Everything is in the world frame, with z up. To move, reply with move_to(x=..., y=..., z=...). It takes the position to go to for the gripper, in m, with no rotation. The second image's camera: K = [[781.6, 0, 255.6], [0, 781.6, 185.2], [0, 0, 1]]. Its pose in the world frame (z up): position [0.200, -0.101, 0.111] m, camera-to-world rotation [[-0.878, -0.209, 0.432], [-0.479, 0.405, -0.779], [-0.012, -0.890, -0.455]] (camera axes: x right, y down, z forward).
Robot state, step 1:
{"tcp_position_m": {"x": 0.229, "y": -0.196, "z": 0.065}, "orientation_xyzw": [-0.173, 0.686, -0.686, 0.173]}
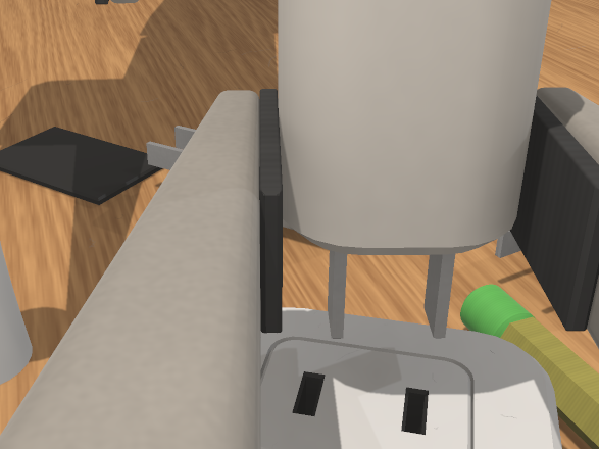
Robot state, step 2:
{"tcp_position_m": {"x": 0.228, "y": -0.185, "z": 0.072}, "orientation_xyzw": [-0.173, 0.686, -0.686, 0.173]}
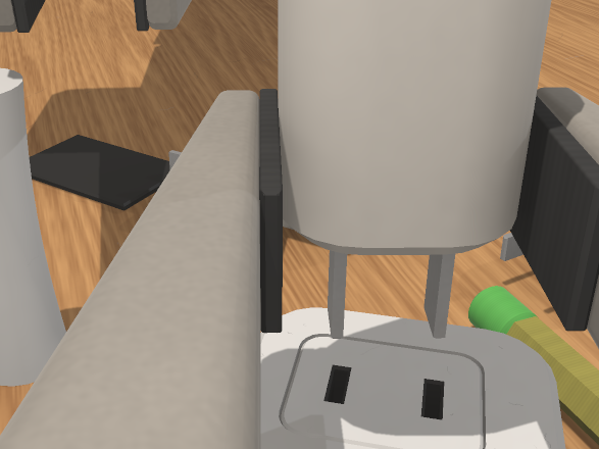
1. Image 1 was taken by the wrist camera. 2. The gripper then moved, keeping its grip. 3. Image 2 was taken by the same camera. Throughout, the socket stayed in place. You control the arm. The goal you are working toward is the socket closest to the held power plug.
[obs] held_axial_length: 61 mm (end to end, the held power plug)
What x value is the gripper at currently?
0.228 m
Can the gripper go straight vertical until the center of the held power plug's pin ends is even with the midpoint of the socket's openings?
move_to(x=0.228, y=-0.185, z=0.061)
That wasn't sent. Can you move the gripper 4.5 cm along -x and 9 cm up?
move_to(x=0.183, y=-0.185, z=0.162)
